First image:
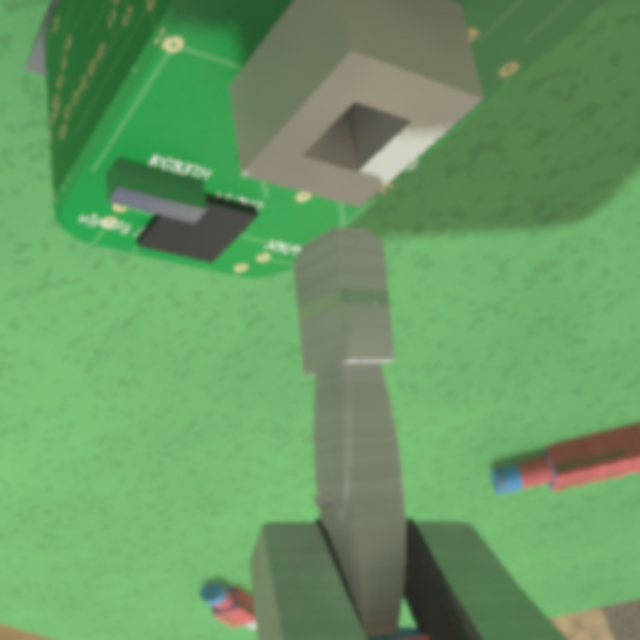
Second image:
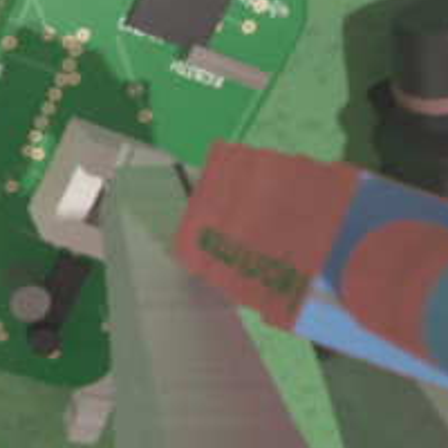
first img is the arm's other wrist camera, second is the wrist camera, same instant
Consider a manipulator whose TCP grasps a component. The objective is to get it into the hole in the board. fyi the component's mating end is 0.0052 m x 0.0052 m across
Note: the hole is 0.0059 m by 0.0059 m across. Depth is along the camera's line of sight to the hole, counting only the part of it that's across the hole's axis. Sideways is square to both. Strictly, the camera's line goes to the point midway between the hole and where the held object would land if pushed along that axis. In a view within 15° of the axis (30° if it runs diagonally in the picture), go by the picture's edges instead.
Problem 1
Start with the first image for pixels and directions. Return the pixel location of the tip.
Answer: (336, 237)
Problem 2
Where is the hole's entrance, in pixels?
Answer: (355, 138)
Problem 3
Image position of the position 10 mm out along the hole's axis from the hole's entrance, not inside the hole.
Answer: (375, 245)
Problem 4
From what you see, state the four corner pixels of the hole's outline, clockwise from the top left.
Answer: (353, 101), (412, 121), (357, 172), (301, 155)
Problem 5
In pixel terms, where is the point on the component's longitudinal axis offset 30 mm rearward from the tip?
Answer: (368, 581)
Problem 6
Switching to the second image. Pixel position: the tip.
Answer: (133, 173)
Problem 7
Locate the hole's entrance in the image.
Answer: (116, 209)
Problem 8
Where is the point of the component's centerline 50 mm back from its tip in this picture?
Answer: (371, 268)
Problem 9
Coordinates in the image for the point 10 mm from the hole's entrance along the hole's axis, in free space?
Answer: (142, 246)
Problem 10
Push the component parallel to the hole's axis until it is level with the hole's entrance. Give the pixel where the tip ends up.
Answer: (121, 158)
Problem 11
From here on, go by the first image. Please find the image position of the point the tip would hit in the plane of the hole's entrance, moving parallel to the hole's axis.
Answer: (328, 192)
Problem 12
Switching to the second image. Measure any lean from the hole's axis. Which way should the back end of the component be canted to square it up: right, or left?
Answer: It should be canted right.
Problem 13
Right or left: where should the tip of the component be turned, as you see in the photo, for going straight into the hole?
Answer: left
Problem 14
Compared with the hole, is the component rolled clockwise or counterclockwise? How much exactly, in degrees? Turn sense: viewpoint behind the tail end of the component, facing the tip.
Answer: counterclockwise, 1°
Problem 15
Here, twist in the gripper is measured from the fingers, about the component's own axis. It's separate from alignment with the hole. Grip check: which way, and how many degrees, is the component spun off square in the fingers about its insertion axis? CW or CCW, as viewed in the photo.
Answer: CW 20°
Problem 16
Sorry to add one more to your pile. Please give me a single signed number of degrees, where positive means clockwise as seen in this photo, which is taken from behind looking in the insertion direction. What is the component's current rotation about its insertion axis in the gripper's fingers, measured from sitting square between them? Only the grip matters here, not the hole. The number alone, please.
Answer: 20
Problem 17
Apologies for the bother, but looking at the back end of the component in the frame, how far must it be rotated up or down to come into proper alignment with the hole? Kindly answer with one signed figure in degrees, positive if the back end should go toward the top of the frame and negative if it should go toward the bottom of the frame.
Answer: -15°
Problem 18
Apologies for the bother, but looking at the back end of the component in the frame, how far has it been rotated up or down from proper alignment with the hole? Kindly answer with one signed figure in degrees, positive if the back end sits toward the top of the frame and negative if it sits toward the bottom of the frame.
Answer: +15°
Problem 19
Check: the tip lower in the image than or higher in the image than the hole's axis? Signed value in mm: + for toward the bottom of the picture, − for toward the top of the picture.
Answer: -6
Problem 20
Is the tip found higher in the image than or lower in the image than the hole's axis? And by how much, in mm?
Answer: higher, 6 mm
